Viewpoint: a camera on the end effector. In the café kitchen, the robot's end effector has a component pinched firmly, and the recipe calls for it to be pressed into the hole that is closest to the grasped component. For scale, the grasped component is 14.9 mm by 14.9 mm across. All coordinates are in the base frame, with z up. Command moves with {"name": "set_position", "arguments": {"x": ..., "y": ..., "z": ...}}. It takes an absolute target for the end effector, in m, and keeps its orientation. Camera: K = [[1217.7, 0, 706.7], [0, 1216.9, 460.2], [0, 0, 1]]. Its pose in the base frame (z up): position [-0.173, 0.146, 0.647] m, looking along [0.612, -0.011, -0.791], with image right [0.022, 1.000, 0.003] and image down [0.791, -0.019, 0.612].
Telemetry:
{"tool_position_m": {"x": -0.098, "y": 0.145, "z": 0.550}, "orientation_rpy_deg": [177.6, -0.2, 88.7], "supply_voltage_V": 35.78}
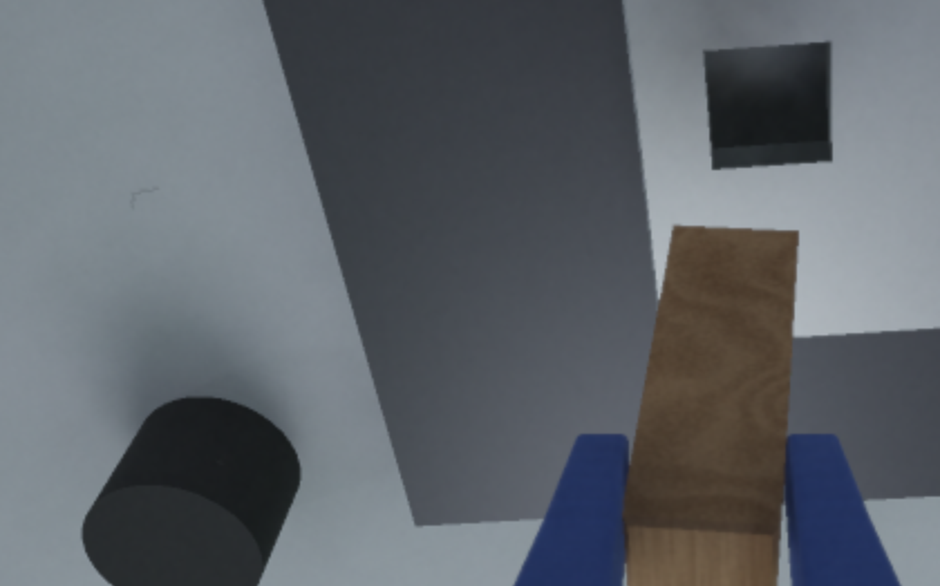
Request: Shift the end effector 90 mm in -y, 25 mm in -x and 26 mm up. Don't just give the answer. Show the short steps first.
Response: Now at {"x": -0.098, "y": 0.145, "z": 0.550}
Move by {"x": -0.025, "y": -0.090, "z": 0.026}
x: -0.098 - 0.025 = -0.123
y: 0.145 - 0.090 = 0.055
z: 0.550 + 0.026 = 0.576
=> {"name": "set_position", "arguments": {"x": -0.123, "y": 0.055, "z": 0.576}}
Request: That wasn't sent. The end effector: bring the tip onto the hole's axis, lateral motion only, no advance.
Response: {"name": "set_position", "arguments": {"x": -0.107, "y": 0.150, "z": 0.550}}
